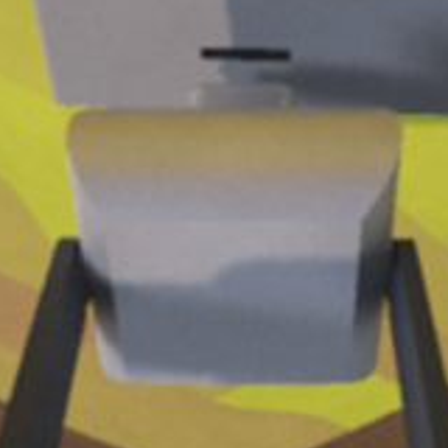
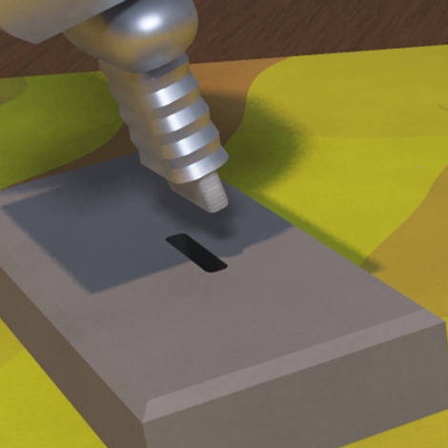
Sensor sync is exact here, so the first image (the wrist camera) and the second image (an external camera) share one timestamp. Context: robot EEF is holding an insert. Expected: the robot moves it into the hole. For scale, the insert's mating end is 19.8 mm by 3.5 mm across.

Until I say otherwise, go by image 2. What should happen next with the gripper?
Swing the insert's back end 12.4° to the right, pivoting on its tip. Shift the insert 2.1 mm to the left and 0.7 mm nearer to the camera. Then guide it straight in.
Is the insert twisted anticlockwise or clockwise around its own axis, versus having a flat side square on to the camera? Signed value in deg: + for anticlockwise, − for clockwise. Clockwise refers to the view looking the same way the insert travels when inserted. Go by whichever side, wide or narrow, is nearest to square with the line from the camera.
14.4
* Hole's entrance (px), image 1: (245, 54)
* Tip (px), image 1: (243, 89)
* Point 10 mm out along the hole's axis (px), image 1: (242, 85)
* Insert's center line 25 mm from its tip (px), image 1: (240, 157)
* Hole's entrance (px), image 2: (195, 252)
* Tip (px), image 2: (199, 196)
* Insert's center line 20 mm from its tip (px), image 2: (151, 83)
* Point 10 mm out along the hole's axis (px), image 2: (185, 194)
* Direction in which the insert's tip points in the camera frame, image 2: [0.36, 0.84, 0.39]
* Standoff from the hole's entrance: 9.0 mm
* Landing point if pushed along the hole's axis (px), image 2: (208, 248)
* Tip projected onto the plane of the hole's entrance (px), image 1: (245, 62)
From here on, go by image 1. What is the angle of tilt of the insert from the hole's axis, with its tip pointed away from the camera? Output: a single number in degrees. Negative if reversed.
12.4
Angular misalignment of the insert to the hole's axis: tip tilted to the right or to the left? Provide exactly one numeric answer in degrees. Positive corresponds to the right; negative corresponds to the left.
-1.4
